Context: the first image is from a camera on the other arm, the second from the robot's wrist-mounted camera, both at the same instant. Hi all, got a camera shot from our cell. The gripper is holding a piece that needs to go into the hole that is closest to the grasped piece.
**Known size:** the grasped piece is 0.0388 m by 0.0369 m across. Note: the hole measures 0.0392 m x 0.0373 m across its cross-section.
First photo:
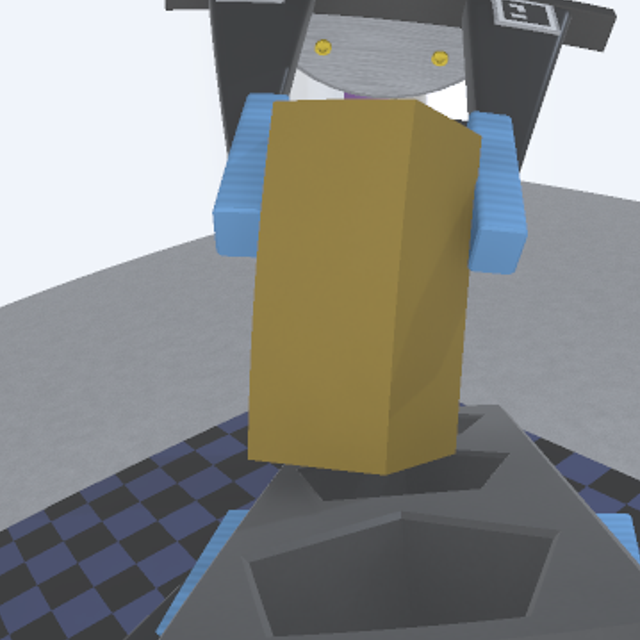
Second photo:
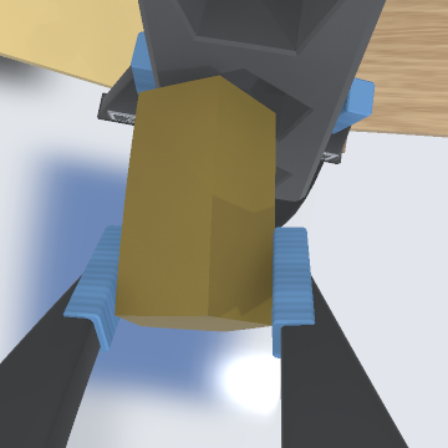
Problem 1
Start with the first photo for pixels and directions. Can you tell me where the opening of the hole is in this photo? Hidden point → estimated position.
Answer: (402,469)
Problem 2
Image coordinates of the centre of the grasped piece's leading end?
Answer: (345,449)
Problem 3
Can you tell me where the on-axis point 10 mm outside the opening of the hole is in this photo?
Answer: (397,415)
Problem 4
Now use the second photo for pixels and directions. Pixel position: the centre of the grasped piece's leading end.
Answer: (204,113)
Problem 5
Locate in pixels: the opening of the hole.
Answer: (241,109)
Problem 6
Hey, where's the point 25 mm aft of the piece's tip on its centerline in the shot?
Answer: (198,195)
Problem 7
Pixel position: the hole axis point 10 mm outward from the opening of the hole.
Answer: (235,140)
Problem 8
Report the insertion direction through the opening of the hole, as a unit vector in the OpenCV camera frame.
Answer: [0.13, -0.91, 0.39]
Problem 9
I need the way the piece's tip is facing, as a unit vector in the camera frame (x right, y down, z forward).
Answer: [-0.01, -0.92, 0.39]
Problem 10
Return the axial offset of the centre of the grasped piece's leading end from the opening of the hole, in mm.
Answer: 4.2
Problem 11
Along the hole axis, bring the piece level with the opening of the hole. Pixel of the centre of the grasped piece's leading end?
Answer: (207,101)
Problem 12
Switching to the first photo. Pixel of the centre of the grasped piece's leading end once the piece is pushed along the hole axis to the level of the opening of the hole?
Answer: (347,471)
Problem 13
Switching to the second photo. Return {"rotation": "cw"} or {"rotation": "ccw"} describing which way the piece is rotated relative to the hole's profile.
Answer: {"rotation": "cw"}
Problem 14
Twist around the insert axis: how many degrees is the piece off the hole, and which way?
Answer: 13°, clockwise
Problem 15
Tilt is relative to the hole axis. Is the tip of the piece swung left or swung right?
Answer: It's swung left.
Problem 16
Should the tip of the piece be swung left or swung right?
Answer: It should be swung right.
